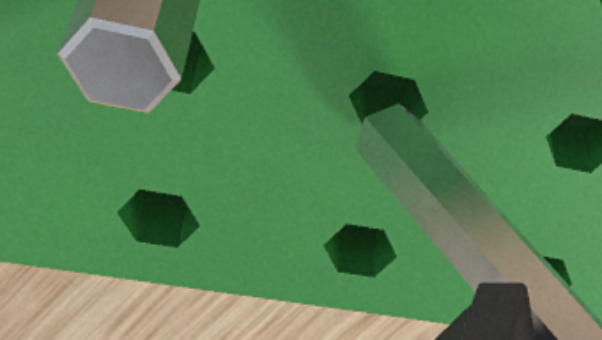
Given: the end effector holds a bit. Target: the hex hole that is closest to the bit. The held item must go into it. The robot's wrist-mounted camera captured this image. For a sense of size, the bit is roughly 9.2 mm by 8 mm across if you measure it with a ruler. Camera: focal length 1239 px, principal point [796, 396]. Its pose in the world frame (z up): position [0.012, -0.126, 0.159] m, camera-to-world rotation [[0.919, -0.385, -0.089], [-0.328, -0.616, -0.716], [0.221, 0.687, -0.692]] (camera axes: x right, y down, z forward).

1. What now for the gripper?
Swing the bit's rear end 28 degrees left and 4 degrees closer to the camera, pivoting on its tip. Turn it 21 degrees clockwise, as seen from its rear end. Shift the bit 2.0 mm closer to the camera. Then slide it straight in.
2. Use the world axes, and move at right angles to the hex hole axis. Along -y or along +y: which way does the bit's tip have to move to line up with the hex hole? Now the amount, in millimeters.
+y, 1.5 mm
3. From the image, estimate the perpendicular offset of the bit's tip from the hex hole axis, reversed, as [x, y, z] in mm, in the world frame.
[1.3, 1.5, 0.0]
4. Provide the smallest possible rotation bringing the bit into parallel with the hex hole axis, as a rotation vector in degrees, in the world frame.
[-18, -22, 0]
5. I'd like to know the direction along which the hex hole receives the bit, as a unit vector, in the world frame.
[0.00, 0.00, -1.00]
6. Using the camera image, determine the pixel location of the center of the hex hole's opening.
[389, 104]
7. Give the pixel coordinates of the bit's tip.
[385, 132]
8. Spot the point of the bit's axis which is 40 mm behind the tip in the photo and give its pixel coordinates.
[559, 331]
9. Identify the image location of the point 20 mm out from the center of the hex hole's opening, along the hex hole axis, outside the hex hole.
[387, 194]
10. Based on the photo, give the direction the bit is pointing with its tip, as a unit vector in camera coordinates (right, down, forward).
[-0.63, -0.65, 0.42]
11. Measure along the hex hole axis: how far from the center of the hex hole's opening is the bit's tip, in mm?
3.6 mm
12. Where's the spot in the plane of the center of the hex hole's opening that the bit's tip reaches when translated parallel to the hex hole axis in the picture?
[386, 117]
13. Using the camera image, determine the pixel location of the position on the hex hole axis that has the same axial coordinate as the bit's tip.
[388, 119]
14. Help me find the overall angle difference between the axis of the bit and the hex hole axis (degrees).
29 degrees
